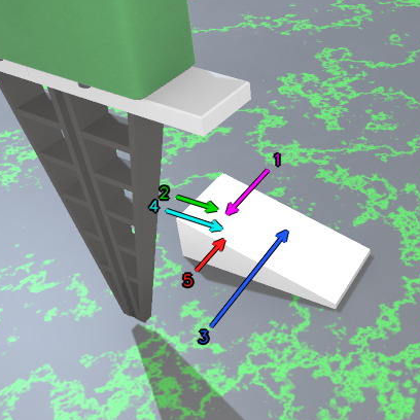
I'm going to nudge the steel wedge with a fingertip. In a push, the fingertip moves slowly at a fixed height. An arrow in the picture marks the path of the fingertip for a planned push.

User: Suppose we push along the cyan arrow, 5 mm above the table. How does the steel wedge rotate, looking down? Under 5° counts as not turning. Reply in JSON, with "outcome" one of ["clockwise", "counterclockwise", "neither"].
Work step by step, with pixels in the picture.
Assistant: The push goes from (167, 210) to (220, 228).
In the picture, it goes mostly right.
The center of mass is at (256, 236). Projected to the push's height, it's at (257, 240).
The push's line passes through the center of mass.
Pushing right, through the center of mass, slides it with almost no turn.
Answer: {"outcome": "neither"}
